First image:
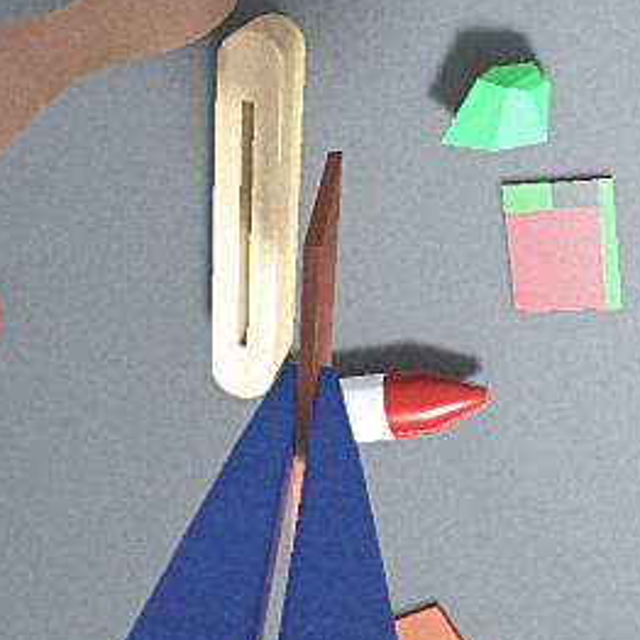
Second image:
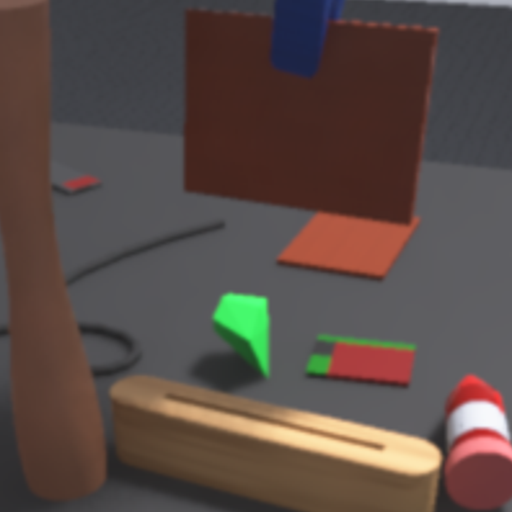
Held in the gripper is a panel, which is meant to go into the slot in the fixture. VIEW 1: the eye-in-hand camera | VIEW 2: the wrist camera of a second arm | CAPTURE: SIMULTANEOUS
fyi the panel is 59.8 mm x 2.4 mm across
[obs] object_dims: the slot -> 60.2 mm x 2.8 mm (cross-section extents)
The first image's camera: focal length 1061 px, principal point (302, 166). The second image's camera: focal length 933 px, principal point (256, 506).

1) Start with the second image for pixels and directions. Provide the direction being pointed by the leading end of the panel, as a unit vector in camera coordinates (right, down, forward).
[-0.05, 0.85, 0.52]

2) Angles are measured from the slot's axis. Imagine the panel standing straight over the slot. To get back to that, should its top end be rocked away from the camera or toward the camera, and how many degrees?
Toward the camera, 7 degrees.

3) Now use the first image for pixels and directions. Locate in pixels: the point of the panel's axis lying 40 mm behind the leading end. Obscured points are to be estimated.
(304, 431)

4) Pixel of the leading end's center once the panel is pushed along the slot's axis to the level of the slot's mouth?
(370, 219)

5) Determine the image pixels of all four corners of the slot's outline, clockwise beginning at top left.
(241, 100), (254, 101), (248, 347), (236, 345)

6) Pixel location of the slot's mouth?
(245, 229)

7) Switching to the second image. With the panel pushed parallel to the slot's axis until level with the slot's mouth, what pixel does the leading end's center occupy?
(289, 364)

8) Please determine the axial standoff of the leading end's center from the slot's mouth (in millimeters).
44.4 mm

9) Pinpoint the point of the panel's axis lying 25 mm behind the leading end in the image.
(301, 98)

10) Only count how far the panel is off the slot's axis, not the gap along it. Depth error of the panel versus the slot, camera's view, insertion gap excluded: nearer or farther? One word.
farther

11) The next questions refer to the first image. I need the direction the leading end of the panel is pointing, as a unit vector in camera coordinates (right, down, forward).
[0.11, -0.32, 0.94]

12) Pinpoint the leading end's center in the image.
(327, 308)

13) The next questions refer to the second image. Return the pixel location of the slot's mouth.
(270, 421)

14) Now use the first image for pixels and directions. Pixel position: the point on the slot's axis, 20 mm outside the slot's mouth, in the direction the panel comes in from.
(217, 264)

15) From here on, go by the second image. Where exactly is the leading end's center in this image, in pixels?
(293, 207)

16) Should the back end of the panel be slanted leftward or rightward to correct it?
It should be slanted leftward.

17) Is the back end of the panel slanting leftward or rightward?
It slants rightward.

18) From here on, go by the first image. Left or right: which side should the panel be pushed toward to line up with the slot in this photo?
left

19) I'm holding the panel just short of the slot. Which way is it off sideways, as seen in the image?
Right.
